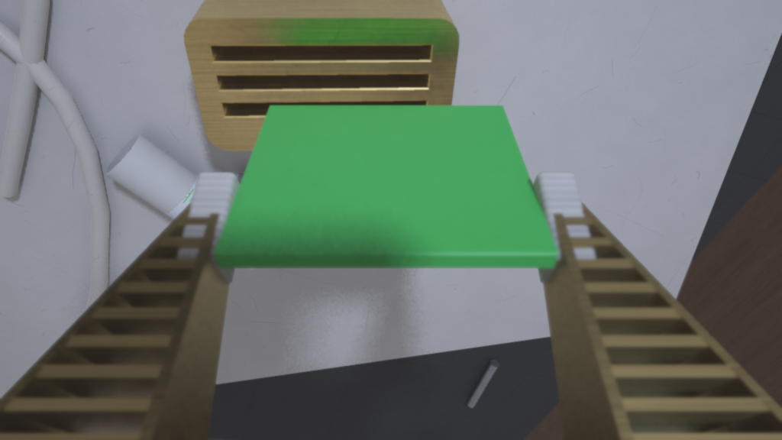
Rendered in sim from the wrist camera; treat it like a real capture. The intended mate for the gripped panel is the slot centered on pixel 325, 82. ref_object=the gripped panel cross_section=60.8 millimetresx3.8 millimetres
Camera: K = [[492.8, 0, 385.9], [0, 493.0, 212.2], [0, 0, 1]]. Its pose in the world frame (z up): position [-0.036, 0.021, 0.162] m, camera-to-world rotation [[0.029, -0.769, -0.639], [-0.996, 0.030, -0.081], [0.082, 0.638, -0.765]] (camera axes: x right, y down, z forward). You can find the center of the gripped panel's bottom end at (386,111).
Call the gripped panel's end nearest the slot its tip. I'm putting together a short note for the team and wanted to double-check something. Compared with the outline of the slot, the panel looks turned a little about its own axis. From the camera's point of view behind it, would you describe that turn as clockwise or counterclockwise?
Counterclockwise
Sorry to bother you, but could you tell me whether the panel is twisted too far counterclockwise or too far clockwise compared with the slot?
Counterclockwise
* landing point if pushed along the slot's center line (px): (380,79)
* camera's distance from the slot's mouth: 15.0 cm
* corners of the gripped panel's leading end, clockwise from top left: (270,105), (502,105), (500,117), (272,117)
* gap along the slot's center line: 20 mm
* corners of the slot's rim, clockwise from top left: (216,76), (429,74), (427,88), (219,90)
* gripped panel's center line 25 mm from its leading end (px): (386,165)
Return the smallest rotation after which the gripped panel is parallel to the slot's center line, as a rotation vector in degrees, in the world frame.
[5, 0, 0]
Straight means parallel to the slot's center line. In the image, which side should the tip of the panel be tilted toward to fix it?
Left
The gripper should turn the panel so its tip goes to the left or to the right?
So the tip goes to the left.
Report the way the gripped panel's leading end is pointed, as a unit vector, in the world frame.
[0.01, -0.08, -1.00]
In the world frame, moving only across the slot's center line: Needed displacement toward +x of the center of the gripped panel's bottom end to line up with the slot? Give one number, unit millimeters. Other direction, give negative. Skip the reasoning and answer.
-1
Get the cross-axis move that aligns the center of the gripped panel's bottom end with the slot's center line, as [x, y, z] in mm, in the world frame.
[-0.9, 16.4, 0.0]
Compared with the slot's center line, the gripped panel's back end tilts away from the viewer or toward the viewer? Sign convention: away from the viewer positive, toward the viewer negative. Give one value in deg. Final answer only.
+0.1
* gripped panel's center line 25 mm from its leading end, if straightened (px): (395,165)
